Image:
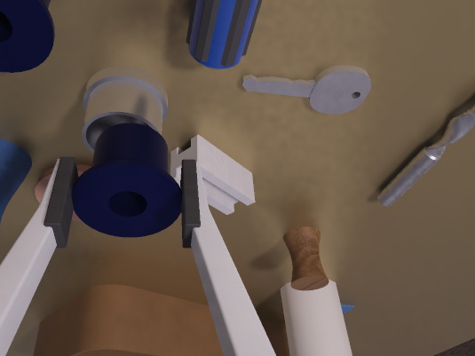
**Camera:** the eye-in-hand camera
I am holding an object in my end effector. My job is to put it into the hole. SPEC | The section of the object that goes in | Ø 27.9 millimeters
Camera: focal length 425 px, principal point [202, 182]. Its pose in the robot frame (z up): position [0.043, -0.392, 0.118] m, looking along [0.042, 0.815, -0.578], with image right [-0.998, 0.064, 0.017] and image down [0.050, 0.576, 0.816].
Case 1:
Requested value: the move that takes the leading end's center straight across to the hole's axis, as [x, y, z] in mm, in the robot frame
[6.8, 7.6, 0.0]

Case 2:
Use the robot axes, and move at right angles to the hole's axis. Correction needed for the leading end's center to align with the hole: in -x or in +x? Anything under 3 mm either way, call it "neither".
+x

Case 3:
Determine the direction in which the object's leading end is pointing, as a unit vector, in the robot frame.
[0.05, 0.15, -0.99]

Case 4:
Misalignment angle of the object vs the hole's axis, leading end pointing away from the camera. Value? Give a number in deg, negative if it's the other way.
9

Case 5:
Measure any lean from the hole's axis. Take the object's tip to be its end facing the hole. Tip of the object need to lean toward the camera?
Yes

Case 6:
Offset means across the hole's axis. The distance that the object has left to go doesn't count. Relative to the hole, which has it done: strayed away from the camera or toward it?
toward

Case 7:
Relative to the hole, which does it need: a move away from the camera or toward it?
away
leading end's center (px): [132, 151]
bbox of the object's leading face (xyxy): [95, 123, 168, 176]
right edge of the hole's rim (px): [157, 143]
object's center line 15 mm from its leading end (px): [129, 179]
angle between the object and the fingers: 0°
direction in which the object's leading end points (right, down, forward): [-0.06, -0.72, 0.70]
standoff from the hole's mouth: 13.2 mm
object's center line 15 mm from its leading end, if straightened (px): [128, 183]
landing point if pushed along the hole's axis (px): [134, 126]
